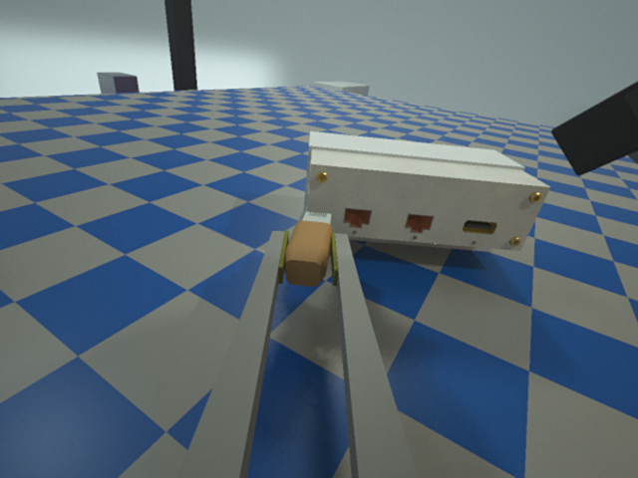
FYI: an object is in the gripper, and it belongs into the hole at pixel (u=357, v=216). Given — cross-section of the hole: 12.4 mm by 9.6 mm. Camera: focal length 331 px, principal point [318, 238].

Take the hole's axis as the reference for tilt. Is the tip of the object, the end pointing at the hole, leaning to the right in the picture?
Yes
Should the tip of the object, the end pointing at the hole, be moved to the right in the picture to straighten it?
No
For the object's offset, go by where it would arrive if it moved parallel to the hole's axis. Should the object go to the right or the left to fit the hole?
It should go to the right.
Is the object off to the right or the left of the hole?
It's off to the left.
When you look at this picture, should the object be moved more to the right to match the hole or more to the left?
right
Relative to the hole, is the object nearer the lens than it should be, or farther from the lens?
Nearer
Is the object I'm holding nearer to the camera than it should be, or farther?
It's nearer than it should be.
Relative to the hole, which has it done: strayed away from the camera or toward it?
toward
